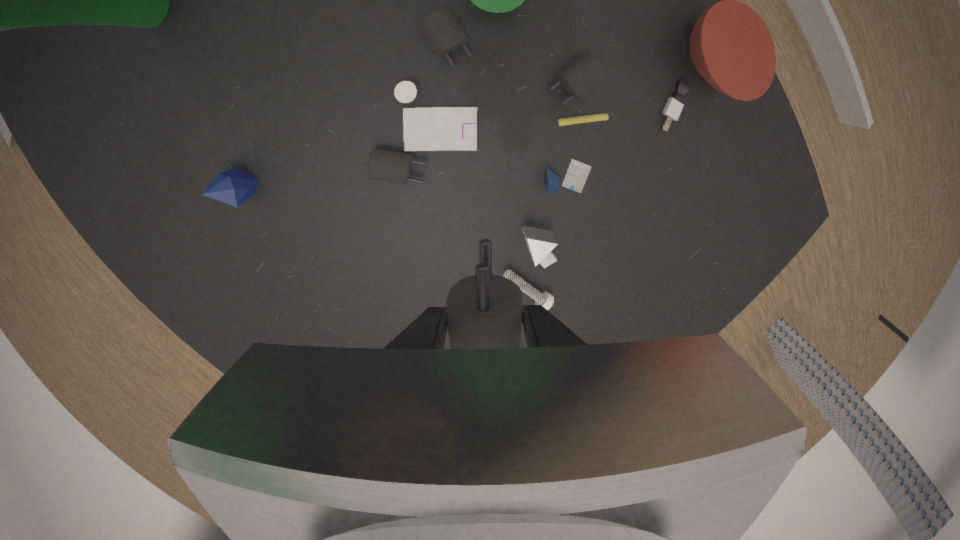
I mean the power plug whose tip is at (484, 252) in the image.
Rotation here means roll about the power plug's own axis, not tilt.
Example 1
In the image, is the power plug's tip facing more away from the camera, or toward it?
toward
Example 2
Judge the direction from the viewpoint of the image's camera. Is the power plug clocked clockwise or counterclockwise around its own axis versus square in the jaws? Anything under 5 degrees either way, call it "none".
none
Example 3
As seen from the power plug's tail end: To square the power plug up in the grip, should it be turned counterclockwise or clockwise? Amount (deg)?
clockwise, 3 degrees
